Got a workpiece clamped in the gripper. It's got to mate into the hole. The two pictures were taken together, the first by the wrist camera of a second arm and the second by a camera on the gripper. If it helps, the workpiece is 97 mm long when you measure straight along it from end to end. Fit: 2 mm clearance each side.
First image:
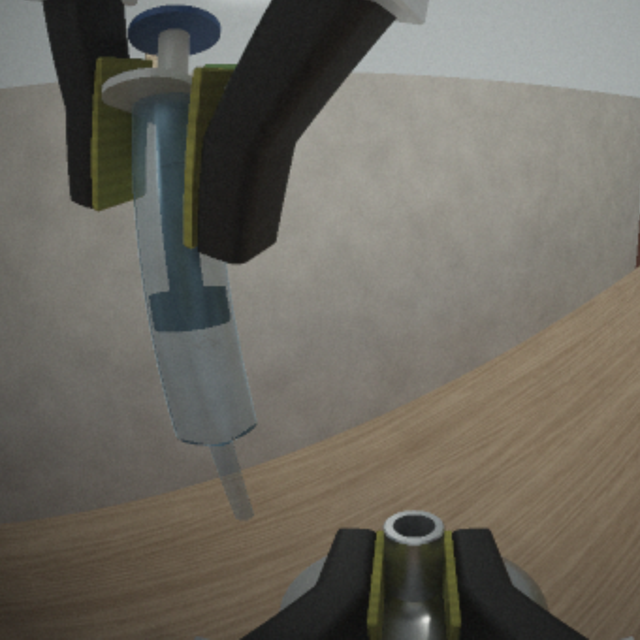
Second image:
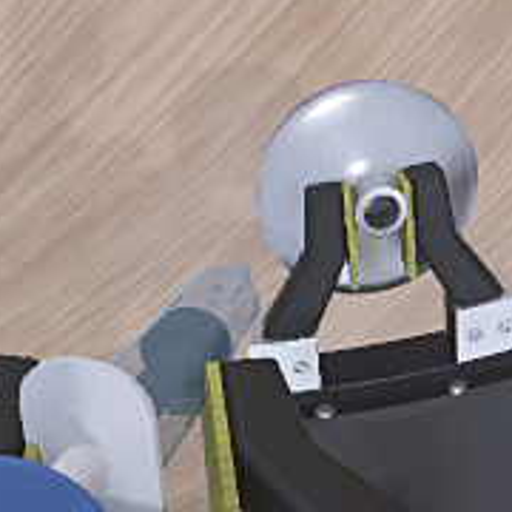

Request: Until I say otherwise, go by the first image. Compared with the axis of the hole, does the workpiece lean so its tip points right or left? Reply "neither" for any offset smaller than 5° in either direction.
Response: Right

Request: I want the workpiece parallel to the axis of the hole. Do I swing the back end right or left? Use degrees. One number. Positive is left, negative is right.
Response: -9
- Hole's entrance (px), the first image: (414, 525)
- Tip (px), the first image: (244, 515)
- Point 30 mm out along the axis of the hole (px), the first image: (414, 401)
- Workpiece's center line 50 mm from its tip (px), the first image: (184, 272)
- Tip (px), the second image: (243, 268)
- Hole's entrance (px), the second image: (381, 212)
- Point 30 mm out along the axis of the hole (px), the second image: (401, 243)
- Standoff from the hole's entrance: 4.5 mm
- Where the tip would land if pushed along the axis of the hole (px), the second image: (244, 263)
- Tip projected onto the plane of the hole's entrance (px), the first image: (247, 532)

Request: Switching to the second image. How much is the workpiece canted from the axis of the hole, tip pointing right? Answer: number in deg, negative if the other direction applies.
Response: 8

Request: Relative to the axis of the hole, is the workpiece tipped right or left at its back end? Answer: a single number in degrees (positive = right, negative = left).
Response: -8
